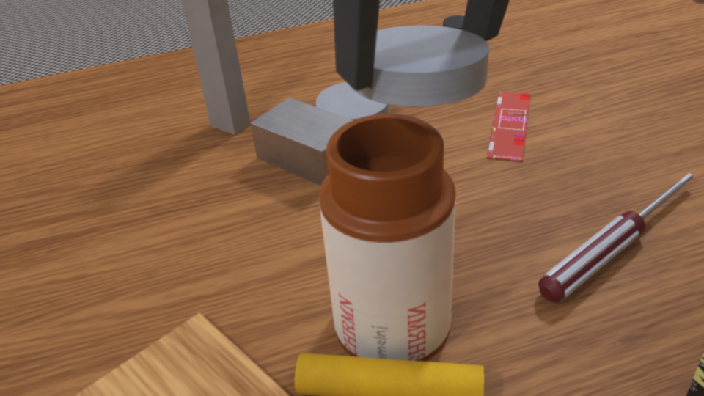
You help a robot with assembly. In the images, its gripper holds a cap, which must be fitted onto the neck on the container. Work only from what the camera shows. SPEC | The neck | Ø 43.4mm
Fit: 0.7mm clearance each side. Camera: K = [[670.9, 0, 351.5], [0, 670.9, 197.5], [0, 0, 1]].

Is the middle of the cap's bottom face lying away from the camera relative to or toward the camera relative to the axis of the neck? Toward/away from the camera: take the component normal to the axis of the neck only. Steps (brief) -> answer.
Bottom at (417, 79), neck at (384, 143)
Gap along the axis ≈ 20.9 mm
Pushed straight on, it lands at (417, 128)
Its miss has a component of 13.7 px away from the camera
Scale that way ≈ 1.48 px/mm
Offset = 13.7 / 1.48 = 9.3 mm
=> away
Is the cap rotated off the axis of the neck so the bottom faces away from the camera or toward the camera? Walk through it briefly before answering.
If it were straight, the cap would be seen about 61° from end-on
It's seen about 68° from end-on
Its upper end leans 68 - 61 = 7° away from the camera, so its bottom points toward the camera
=> toward
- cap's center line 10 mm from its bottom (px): (417, 52)
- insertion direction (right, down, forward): [0.07, 0.78, 0.62]
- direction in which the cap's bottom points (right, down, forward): [0.04, 0.85, 0.52]
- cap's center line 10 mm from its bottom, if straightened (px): (417, 53)
